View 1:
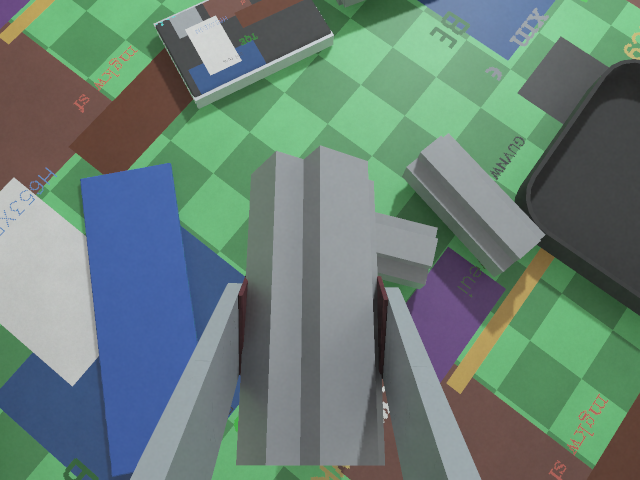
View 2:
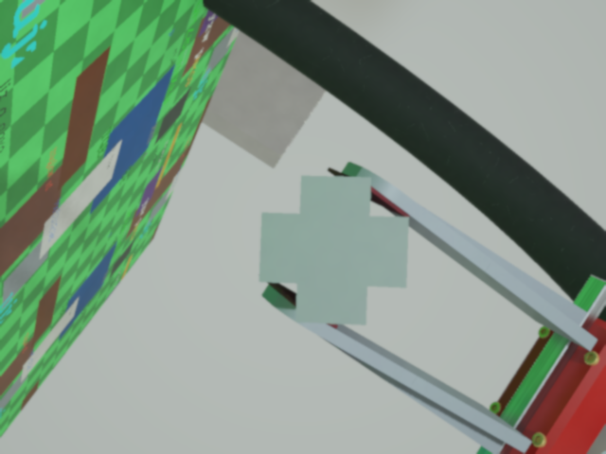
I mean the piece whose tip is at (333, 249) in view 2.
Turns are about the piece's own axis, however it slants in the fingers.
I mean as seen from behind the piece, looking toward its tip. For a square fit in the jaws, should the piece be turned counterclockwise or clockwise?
Counterclockwise
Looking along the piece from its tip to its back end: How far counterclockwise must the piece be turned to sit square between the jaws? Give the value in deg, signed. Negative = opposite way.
-31
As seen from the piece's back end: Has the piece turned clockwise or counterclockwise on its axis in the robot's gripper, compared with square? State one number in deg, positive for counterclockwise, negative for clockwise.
-31
